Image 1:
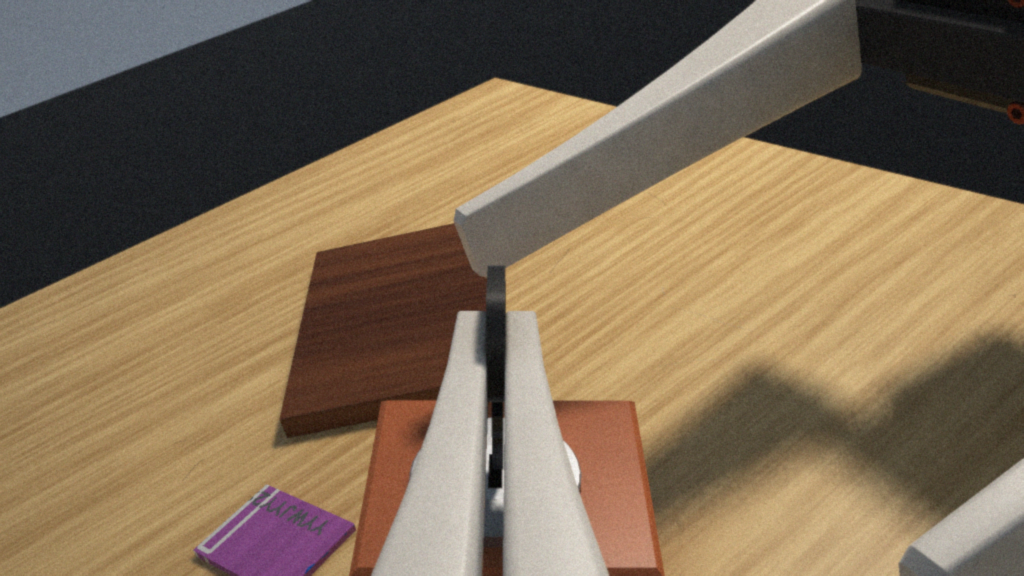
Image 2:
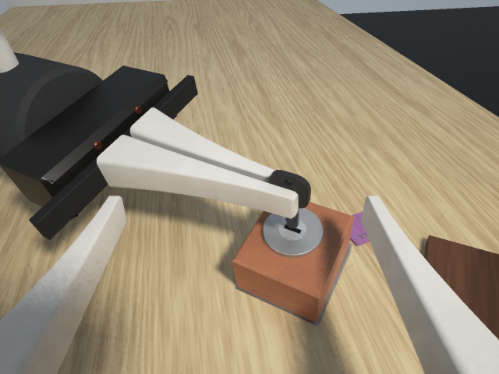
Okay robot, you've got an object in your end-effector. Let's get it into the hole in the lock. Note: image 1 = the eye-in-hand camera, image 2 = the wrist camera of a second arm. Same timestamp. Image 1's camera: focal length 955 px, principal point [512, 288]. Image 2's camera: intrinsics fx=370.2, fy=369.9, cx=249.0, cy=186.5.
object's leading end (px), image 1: [497, 464]
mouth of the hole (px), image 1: [495, 471]
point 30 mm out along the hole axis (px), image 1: [493, 337]
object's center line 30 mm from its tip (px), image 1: [496, 328]
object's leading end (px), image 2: [290, 226]
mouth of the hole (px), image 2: [292, 229]
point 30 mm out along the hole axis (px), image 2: [291, 191]
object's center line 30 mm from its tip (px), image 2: [289, 188]
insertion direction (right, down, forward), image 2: [0.10, 0.67, 0.74]
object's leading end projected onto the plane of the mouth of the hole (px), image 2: [290, 229]
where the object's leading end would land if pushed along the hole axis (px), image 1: [498, 474]
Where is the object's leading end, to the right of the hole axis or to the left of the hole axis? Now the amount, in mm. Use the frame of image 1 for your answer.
right, 0.5 mm
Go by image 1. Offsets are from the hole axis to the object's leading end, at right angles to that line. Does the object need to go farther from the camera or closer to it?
Farther from the camera, by 1.0 mm.
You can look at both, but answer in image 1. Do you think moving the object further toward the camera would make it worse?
Yes
